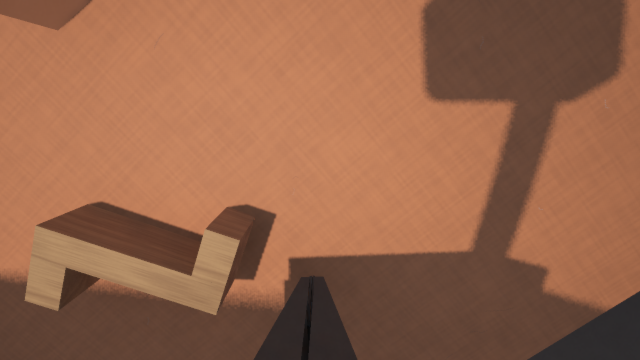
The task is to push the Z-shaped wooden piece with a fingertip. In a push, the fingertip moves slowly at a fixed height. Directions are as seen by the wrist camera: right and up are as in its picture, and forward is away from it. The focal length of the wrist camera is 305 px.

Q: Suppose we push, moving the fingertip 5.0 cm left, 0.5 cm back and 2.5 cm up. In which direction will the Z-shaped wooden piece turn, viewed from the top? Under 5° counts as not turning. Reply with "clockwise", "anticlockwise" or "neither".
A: anticlockwise

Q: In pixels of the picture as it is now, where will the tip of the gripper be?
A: [211, 238]

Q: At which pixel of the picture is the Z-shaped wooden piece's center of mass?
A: [147, 255]

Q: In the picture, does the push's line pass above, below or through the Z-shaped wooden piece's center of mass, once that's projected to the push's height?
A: Above it
